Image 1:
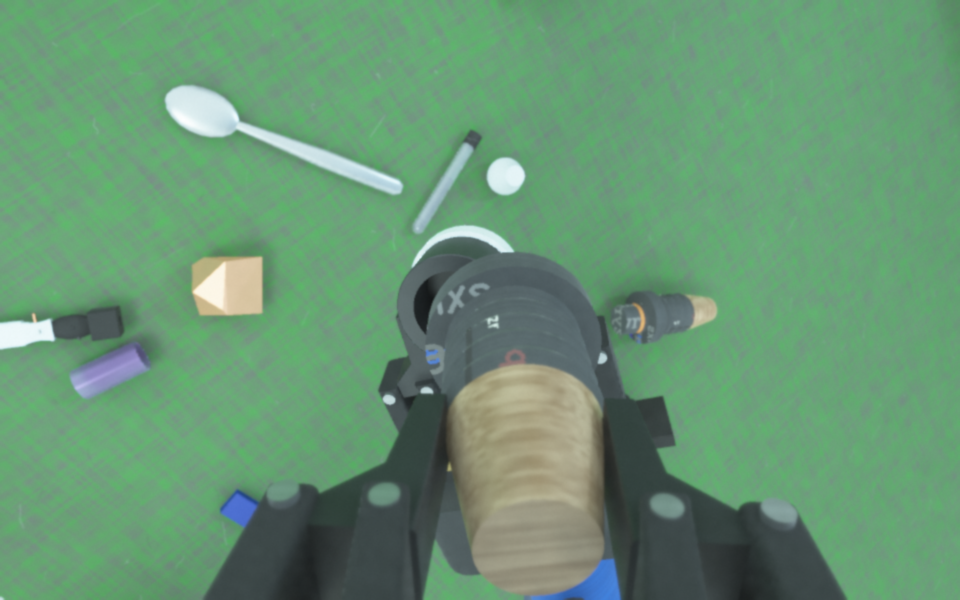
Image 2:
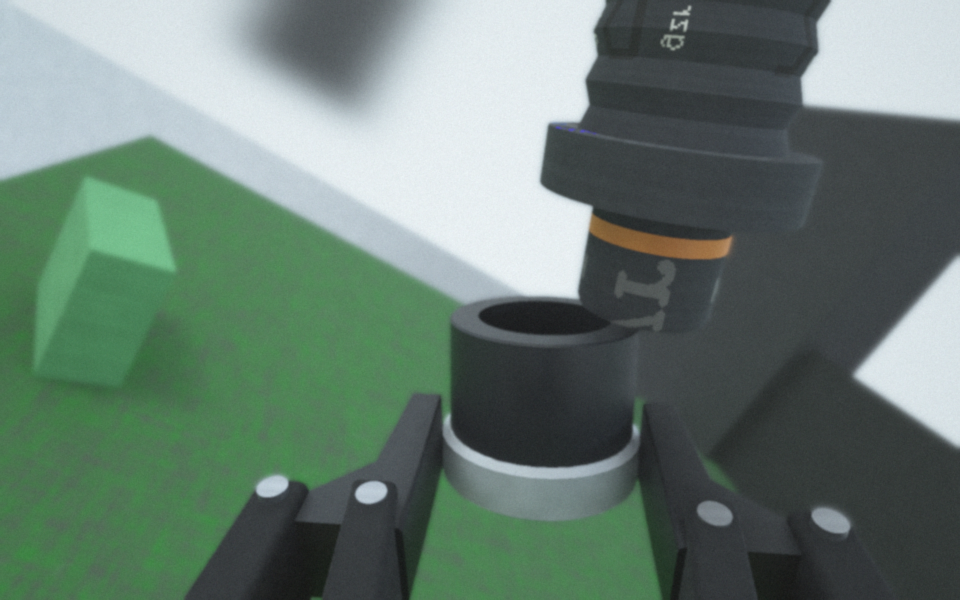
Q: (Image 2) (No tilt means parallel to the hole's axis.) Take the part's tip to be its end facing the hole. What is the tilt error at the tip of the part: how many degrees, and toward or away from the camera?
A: 6° away from the camera
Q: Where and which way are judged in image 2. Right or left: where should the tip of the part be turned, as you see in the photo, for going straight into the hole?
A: right
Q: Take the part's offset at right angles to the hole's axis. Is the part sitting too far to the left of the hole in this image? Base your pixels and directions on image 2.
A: No
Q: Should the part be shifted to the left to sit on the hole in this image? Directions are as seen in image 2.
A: Yes
